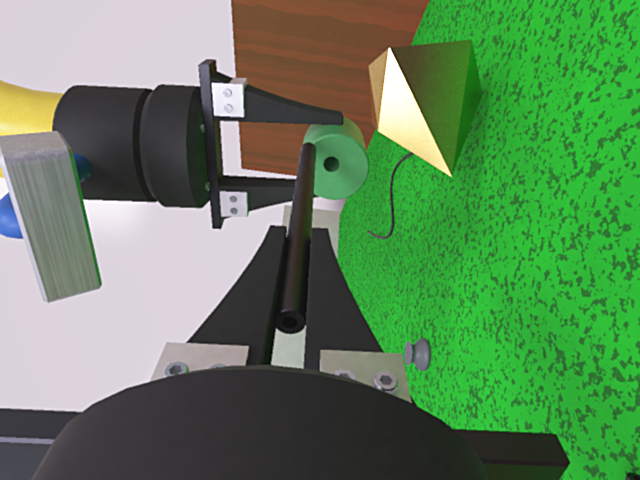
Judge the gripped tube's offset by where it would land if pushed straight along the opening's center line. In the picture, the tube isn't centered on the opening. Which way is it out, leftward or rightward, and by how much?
Leftward, 13 mm
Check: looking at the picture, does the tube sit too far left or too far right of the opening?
Too far left
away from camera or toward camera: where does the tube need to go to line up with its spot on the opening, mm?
away from camera, 11 mm
